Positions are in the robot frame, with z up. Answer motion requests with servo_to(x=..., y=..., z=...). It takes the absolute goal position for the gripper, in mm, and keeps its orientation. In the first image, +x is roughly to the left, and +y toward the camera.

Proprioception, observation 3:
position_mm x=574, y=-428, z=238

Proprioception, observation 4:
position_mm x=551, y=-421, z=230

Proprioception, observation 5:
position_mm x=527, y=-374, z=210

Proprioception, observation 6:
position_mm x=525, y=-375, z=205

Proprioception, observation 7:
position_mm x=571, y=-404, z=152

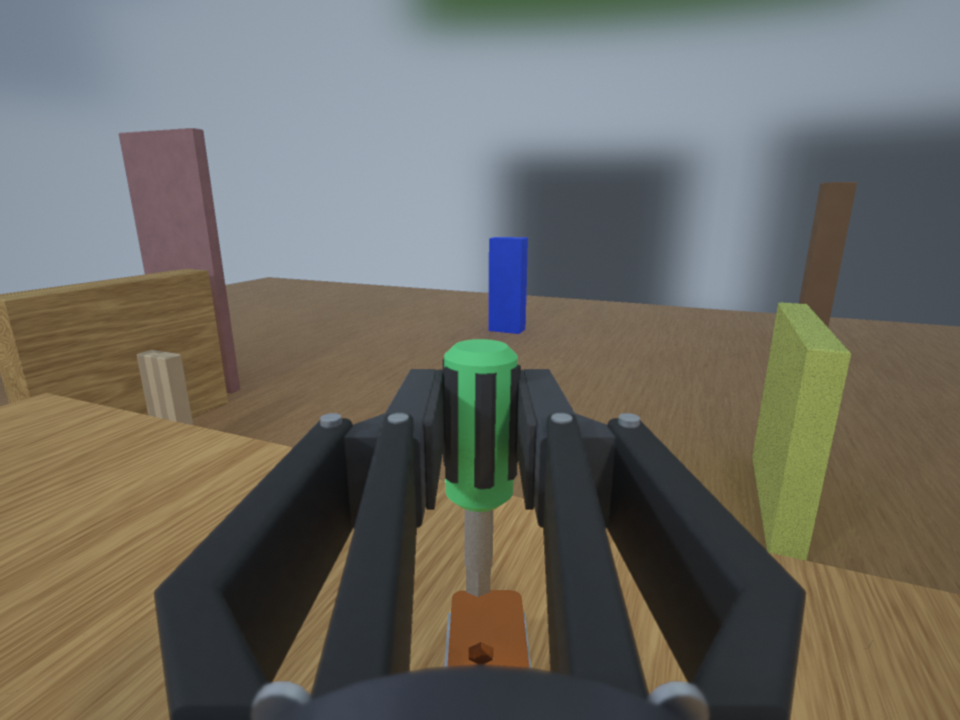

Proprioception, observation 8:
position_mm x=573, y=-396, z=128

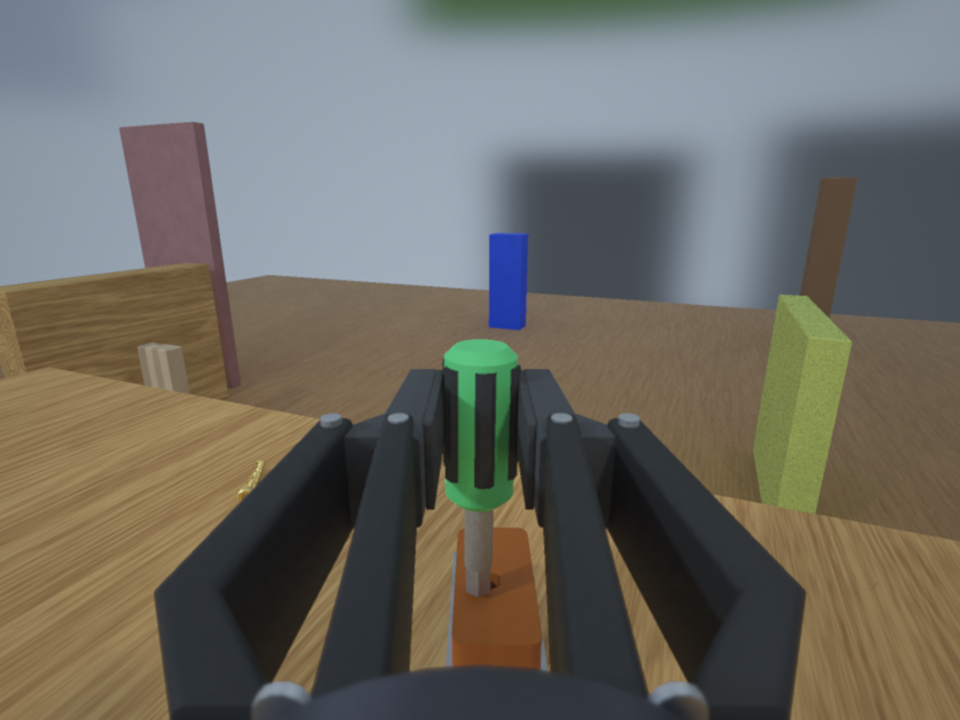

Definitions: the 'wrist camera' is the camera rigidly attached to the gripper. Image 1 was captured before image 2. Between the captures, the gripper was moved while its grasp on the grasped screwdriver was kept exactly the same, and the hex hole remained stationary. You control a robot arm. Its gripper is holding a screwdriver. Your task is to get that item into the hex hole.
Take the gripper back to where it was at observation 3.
servo_to(x=574, y=-428, z=238)

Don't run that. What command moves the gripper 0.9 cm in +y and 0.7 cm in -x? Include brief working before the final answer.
Now at x=573, y=-396, z=128
Move by x=-7, y=9, z=0
x: 573 - 7 = 566
y: -396 + 9 = -387
z: 128 + 0 = 128
Answer: servo_to(x=566, y=-387, z=128)
